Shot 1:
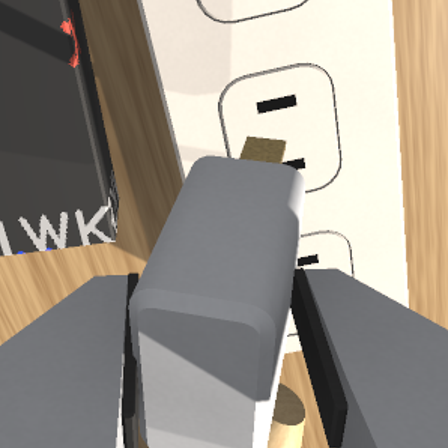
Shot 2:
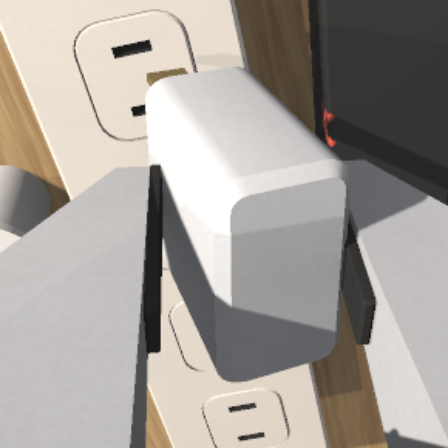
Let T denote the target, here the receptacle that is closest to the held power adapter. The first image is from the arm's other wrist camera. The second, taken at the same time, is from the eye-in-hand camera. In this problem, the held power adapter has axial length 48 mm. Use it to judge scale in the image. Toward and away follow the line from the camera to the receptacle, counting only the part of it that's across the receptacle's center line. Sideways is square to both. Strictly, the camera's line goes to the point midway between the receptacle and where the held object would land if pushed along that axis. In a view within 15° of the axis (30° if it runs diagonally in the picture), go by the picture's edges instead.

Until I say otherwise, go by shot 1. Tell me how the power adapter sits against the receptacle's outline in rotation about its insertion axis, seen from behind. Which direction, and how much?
Clockwise, 12 degrees
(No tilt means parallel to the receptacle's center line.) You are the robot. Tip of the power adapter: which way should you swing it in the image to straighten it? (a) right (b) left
b
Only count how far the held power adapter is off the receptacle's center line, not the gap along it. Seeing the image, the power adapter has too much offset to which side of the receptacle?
The left
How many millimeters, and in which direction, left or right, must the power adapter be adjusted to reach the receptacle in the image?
5 mm, right
